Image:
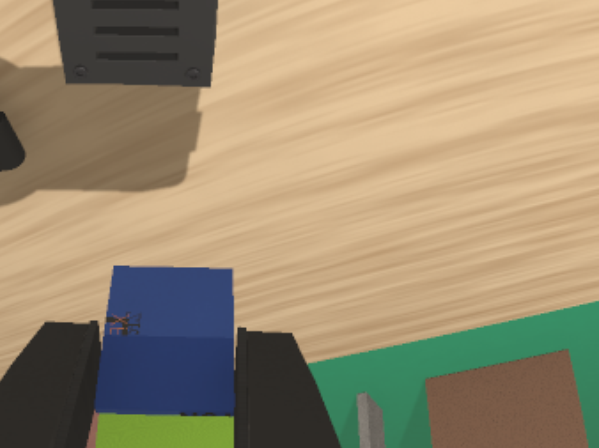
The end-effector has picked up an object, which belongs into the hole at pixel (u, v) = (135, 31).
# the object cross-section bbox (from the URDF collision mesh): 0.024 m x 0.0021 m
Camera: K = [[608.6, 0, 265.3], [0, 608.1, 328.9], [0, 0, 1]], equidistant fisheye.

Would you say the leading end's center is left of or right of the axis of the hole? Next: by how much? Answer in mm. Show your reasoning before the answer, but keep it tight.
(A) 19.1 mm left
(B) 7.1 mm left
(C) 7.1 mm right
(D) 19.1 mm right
Leading end at [173, 269], hole at [135, 31]
Gap along the axis ≈ 84.4 mm
Pushed straight in, it lands at [202, 30]
Its miss has a component of 65.2 px right
Scale that way ≈ 3.42 px/mm
Offset = 65.2 / 3.42 = 19.1 mm
So: D
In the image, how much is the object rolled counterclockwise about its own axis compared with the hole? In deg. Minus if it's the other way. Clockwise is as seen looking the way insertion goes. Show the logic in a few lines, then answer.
Across its leading end, its midline runs from [114, 268] to [233, 271]
Matched to the hole, that would run from [114, 268] to [233, 271]
So it's rolled about 0°
So: 0
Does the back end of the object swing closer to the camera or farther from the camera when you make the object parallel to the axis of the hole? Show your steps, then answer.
If it were straight, the object would be seen about 56° from end-on
It's seen about 50° from end-on
Its back end leans 56 - 50 = 6° closer to the camera, so its leading end points farther from the camera
So: Farther
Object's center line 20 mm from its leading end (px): [167, 353]
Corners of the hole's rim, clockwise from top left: [93, 26], [177, 28], [177, 36], [94, 35]
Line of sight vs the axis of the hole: 35°
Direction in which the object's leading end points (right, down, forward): [-0.04, -0.82, 0.57]
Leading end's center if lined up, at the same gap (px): [79, 268]
